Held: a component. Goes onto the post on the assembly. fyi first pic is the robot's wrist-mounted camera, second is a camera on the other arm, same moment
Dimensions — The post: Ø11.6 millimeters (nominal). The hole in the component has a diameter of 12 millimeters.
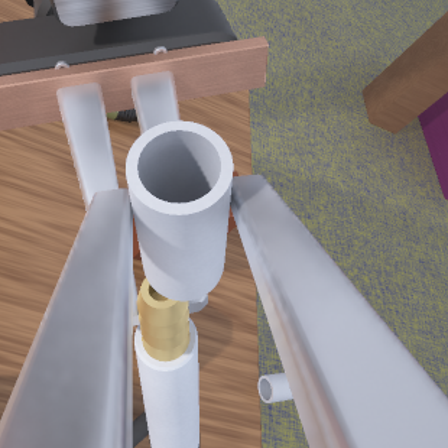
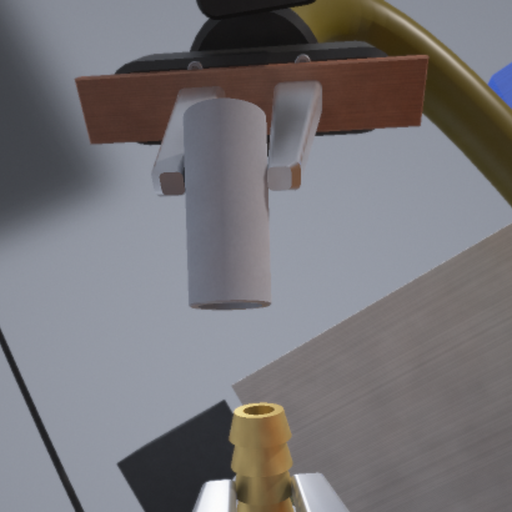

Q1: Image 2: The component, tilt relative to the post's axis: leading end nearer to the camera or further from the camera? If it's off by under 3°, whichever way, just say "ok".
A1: nearer
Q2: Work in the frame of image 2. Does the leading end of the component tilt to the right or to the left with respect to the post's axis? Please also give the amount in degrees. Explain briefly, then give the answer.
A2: Leading end at (230, 306)
30 mm back along its center line: (225, 144)
If it were straight, that would be at (218, 134)
The difference has a component of 5.7 px to the right
At about 5.56 px/mm, that's 5.7 / 5.56 = 1.0 mm
Its back end leans asin(1.0 / 30) = 2° that way, so its leading end points to the left
Final answer: left, 2°
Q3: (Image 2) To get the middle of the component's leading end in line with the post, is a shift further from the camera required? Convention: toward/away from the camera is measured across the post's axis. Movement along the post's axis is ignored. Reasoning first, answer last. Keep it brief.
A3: Image 2: leading end at (230, 306), post at (258, 410)
Image 1: leading end at (183, 260), post at (161, 288)
Let g be the gap along the axis, d the offset away from image 2's camera, and s the offset to the right in image 2
s ≈ -4.0 mm
In image 2 it looks 19.5 mm out along the axis: 0.96 g + 0.29 d + 0.01 s = 19.5
In image 1 it looks 4.6 mm out along the axis: 0.51 g - 0.86 d - 0.09 s = 4.6
Solving: g = 18.5 mm, d = 6.1 mm
Final answer: no
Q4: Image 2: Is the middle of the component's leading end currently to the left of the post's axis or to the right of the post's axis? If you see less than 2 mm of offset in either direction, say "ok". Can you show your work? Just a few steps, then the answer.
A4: Leading end at (230, 306), post at (258, 410)
Gap along the axis ≈ 18.6 mm
Pushed straight on, it lands at (236, 402)
Its miss has a component of 21.3 px to the left
Scale that way ≈ 5.32 px/mm
Offset = 21.3 / 5.32 = 4.0 mm
Final answer: left
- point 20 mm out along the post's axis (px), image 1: (156, 233)
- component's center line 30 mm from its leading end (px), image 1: (179, 181)
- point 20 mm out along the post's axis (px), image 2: (252, 300)
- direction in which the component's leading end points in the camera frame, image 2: [0.03, 1.00, 0.01]
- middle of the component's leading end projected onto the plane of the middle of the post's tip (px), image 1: (185, 310)
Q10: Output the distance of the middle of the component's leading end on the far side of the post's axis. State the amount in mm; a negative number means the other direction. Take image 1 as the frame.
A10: -5.4
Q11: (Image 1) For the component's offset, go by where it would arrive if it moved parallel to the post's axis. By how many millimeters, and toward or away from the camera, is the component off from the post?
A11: 5.4 mm toward the camera.
